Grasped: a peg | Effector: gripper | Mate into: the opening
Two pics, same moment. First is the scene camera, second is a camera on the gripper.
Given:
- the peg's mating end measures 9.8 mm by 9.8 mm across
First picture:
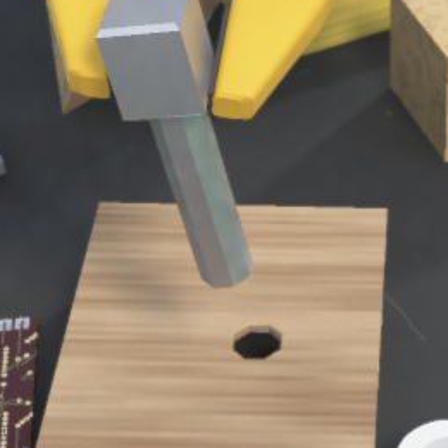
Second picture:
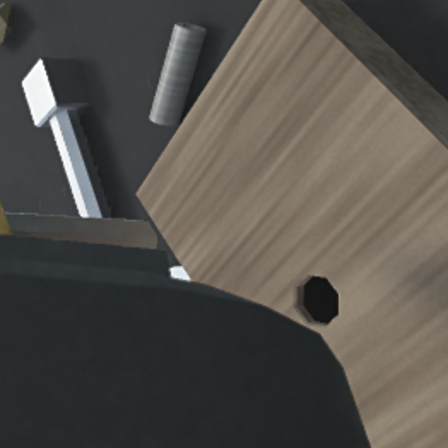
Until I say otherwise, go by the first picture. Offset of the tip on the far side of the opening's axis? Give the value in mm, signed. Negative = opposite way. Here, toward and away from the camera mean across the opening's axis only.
-18.2

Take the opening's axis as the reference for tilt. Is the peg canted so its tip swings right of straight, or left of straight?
Right

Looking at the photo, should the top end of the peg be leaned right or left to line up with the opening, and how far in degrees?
Right, 9.3°
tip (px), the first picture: [227, 272]
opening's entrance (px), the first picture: [256, 340]
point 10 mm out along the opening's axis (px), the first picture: [254, 308]
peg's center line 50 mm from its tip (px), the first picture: [164, 71]
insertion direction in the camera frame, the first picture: [-0.05, 0.76, 0.65]
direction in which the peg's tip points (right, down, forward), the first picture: [0.11, 0.74, 0.66]
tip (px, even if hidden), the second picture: [140, 244]
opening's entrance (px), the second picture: [315, 300]
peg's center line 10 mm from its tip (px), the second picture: [104, 242]
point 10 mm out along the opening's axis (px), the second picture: [282, 306]
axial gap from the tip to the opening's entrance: 37.8 mm
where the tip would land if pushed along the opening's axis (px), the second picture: [271, 229]
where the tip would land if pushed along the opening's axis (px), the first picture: [239, 402]
